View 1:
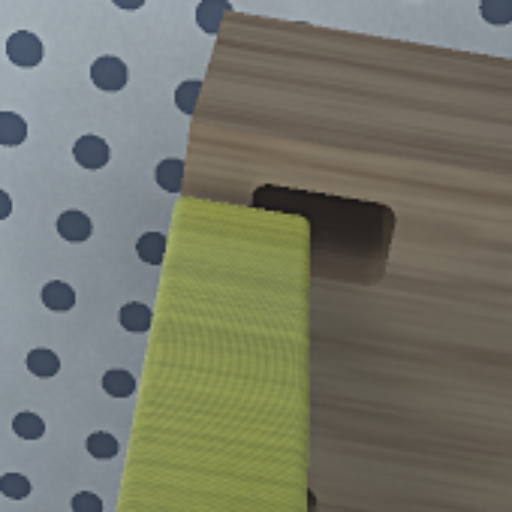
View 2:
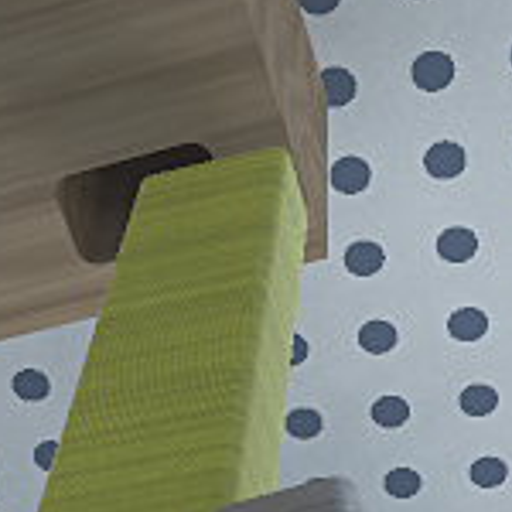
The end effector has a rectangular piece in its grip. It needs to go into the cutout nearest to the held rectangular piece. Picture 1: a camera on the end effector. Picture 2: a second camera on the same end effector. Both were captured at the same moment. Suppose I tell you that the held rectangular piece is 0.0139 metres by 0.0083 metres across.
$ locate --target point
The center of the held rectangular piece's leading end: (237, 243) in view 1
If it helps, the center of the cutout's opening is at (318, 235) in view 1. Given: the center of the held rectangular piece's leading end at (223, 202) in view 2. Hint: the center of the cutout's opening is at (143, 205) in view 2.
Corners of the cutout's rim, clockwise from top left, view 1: (253, 181), (399, 206), (381, 288), (239, 264)
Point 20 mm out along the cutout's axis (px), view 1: (310, 326)
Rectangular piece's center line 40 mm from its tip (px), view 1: (214, 466)
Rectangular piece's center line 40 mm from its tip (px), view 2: (169, 455)
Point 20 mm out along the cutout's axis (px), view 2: (121, 311)
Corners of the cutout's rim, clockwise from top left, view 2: (49, 180), (205, 137), (237, 229), (84, 269)
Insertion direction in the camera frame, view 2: [0.07, -0.52, 0.85]
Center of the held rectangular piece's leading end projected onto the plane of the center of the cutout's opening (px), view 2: (226, 180)
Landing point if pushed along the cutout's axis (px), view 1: (241, 224)
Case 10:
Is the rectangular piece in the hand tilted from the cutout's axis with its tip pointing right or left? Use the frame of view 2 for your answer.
Right
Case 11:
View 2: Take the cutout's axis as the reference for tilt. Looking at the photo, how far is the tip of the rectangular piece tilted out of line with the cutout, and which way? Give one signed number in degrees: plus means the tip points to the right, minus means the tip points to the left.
2°
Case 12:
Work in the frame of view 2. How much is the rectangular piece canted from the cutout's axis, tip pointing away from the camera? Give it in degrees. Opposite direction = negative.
0
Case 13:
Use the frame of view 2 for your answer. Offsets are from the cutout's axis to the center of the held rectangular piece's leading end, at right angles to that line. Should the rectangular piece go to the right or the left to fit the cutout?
It should go to the left.
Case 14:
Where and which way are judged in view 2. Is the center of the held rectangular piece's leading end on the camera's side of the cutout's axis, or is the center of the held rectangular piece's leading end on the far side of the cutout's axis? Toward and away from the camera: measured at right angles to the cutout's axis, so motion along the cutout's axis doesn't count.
Camera's side
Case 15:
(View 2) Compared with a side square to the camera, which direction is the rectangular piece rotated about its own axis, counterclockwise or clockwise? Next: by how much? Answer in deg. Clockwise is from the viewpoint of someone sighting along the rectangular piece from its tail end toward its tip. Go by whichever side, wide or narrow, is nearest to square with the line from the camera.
Counterclockwise, 28°
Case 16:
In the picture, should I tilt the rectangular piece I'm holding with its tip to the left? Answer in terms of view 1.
No
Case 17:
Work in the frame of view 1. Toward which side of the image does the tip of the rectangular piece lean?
Left
